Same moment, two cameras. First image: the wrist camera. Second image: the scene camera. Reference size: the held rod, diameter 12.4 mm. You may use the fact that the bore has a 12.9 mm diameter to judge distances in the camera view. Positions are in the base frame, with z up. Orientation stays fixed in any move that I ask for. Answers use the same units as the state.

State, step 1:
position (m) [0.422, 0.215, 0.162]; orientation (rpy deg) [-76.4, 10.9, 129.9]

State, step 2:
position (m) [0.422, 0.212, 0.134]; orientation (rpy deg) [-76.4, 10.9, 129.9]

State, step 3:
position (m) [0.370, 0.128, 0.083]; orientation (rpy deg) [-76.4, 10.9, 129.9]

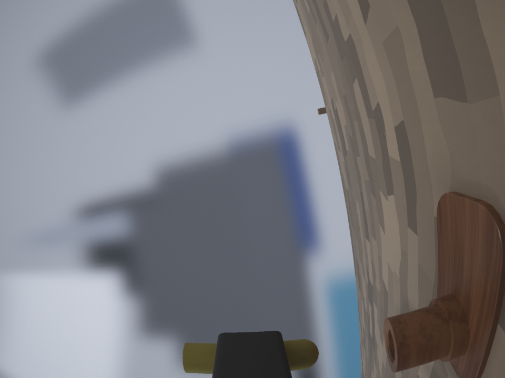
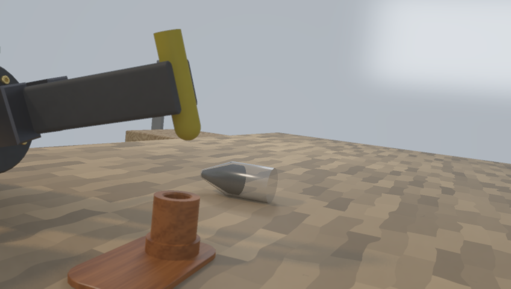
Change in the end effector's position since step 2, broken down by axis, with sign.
[-0.052, -0.084, -0.051]
